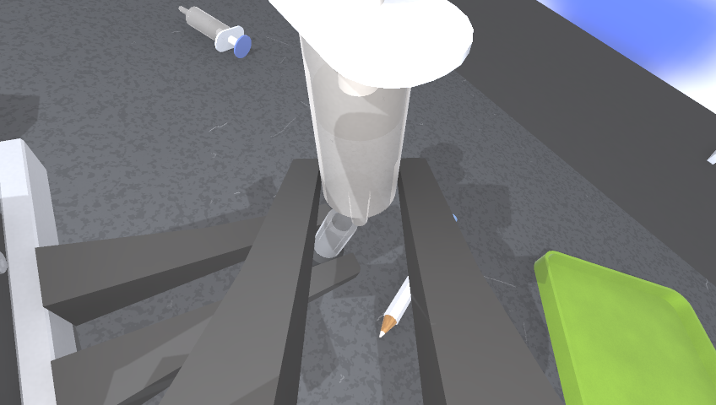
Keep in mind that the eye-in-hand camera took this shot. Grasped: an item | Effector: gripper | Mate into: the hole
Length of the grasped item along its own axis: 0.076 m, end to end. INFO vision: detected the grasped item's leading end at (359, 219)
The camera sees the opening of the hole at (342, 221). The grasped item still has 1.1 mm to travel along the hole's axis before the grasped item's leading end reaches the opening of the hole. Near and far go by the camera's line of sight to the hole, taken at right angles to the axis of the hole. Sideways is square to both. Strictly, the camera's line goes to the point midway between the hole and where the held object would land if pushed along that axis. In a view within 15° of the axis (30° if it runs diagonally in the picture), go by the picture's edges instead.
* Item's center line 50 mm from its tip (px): (359, 65)
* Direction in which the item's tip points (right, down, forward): [0.02, 0.55, 0.84]
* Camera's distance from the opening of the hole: 10.0 cm
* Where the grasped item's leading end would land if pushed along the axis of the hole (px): (357, 221)
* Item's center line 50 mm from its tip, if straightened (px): (465, 73)
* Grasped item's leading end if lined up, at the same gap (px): (343, 219)
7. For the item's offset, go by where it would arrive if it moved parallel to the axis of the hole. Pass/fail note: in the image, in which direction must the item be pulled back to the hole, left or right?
Left
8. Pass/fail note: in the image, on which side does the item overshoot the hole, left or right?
Right
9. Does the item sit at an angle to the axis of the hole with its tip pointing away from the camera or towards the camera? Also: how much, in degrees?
Away, 13°
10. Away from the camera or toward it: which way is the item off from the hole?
away
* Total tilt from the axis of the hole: 22°
